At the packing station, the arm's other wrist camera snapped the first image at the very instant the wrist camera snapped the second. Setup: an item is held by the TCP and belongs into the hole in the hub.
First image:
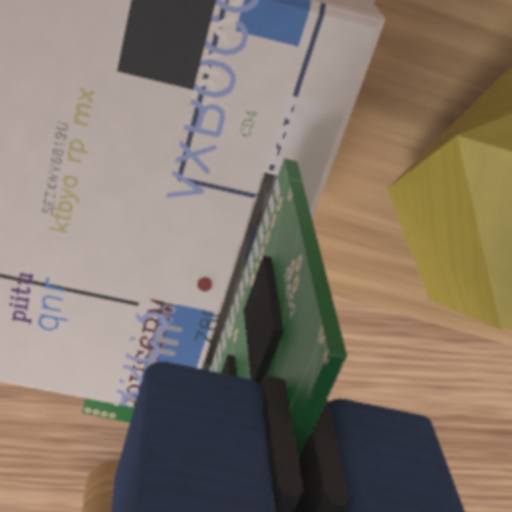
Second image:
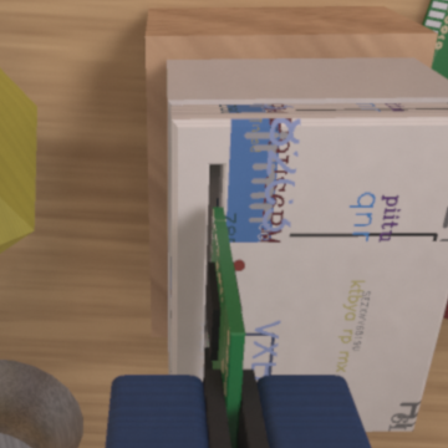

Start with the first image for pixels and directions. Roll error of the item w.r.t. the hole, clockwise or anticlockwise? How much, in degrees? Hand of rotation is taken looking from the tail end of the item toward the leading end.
1° clockwise
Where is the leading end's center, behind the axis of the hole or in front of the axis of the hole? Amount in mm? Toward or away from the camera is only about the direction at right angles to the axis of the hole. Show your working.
The first image: leading end at [248, 277], hole at [235, 290]
The second image: leading end at [213, 304], hole at [212, 265]
Let g be the gap along the axis, d the offset away from the first image's camera, and s the offset to the right in the first image
s ≈ 1.7 mm
In the first image it looks -1.4 mm out along the axis: 0.53 g + 0.85 d - 0.01 s = -1.4
In the second image it looks 6.2 mm out along the axis: 0.47 g - 0.86 d + 0.19 s = 6.2
Solving: g = 4.4 mm, d = -4.4 mm
Final answer: 4.4 mm in front
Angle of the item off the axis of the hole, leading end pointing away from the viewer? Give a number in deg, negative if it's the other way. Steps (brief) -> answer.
If it were straight, the item would be seen about 31° from end-on
It's seen about 33° from end-on
Its tail end leans 33 - 31 = 2° away from the viewer, so its leading end points toward the viewer
Final answer: -2
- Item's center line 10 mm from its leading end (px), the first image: [253, 325]
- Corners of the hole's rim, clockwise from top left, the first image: [265, 173], [281, 177], [211, 389], [196, 386]
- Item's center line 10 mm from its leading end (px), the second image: [217, 337]
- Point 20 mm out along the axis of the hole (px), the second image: [222, 333]
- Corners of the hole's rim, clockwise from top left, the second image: [209, 165], [223, 165], [215, 349], [203, 349]
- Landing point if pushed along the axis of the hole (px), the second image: [211, 290]
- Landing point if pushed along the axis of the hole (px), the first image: [246, 259]
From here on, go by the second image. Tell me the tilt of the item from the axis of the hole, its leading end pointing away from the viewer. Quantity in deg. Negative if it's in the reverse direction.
2
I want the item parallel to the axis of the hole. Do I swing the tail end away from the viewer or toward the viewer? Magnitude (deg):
2° away
